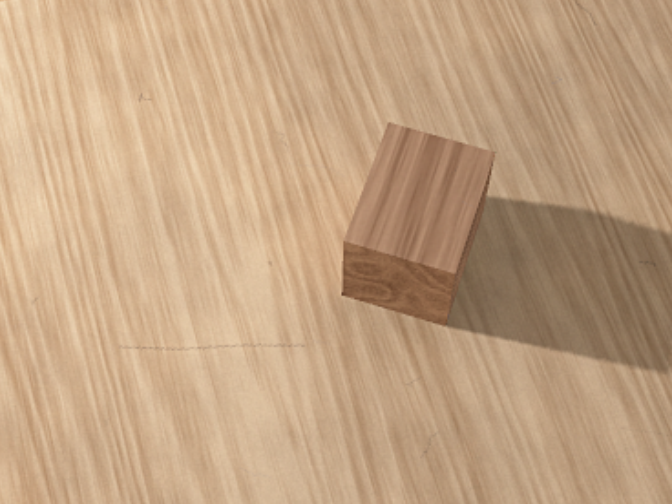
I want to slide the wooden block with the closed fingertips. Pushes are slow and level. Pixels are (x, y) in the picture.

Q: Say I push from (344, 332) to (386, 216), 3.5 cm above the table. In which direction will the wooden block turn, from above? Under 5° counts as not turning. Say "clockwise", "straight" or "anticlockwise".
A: clockwise
